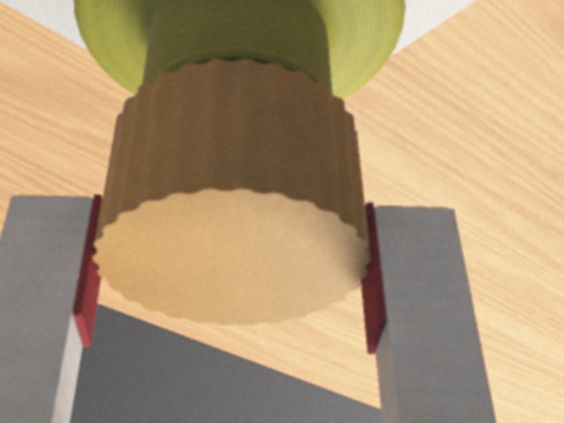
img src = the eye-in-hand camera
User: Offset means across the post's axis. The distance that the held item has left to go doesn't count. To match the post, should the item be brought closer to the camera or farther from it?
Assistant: Farther
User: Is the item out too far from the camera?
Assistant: No
